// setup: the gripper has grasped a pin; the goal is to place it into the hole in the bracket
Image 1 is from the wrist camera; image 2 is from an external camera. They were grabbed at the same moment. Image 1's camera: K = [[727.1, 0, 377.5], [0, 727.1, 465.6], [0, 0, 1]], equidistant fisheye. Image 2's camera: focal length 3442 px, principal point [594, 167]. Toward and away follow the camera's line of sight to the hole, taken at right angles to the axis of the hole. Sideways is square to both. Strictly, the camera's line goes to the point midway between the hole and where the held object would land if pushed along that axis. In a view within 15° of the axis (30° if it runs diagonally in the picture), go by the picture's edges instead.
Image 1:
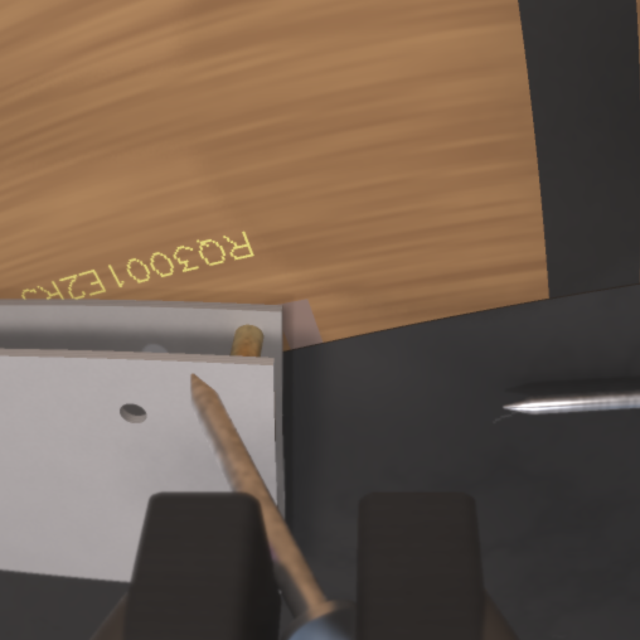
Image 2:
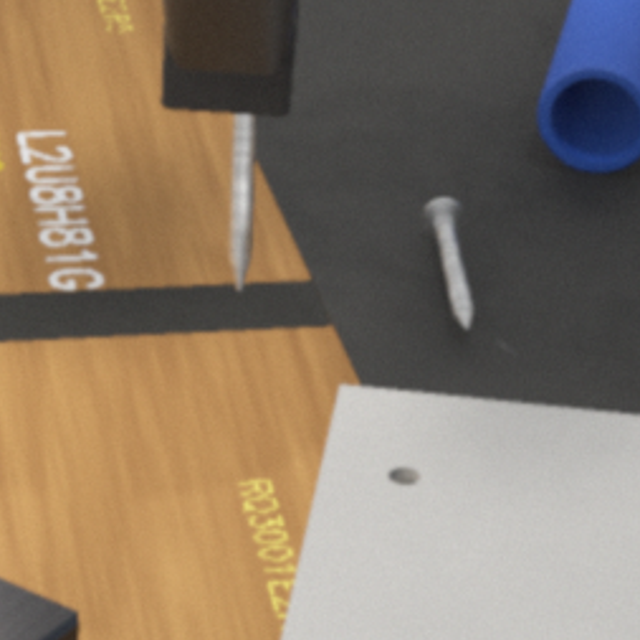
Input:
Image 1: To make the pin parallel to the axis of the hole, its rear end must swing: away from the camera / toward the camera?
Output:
away
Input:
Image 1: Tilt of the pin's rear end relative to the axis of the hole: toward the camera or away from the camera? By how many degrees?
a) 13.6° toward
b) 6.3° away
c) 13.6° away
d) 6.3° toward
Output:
a
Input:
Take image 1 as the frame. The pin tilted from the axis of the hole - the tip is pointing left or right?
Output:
left
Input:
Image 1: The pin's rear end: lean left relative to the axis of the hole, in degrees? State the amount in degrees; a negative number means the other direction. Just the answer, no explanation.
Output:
-23.8
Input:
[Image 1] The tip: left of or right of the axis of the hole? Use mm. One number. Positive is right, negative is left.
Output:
6
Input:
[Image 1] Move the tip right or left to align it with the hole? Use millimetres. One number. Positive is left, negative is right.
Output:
6
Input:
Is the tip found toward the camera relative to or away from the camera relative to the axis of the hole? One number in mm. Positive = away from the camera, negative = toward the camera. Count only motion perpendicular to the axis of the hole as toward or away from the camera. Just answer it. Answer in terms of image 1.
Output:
-31
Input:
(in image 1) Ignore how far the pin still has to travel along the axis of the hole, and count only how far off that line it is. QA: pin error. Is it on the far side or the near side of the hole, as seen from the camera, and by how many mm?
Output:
Near side, 31 mm
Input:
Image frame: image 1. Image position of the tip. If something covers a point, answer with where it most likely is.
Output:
[192, 374]
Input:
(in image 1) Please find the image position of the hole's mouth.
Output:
[133, 413]
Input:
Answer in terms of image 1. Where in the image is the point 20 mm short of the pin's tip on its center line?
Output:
[249, 490]
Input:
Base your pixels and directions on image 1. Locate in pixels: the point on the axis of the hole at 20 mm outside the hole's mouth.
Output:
[105, 511]
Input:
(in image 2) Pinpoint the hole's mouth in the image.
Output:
[404, 476]
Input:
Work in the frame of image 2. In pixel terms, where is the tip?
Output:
[239, 290]
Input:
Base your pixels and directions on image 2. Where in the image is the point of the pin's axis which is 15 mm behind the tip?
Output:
[242, 188]
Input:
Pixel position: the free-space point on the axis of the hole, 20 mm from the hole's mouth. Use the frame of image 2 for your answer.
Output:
[413, 356]
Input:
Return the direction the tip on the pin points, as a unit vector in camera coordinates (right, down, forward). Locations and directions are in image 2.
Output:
[-0.03, 1.00, 0.00]
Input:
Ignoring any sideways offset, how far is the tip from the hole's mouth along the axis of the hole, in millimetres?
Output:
19 mm
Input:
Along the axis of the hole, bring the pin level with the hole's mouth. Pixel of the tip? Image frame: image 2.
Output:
[234, 400]
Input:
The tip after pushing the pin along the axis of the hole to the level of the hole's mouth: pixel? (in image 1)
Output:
[217, 282]
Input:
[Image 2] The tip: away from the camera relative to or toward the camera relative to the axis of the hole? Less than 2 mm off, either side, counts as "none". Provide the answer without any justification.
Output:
away
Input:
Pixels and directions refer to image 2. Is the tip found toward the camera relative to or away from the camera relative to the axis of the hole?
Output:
away
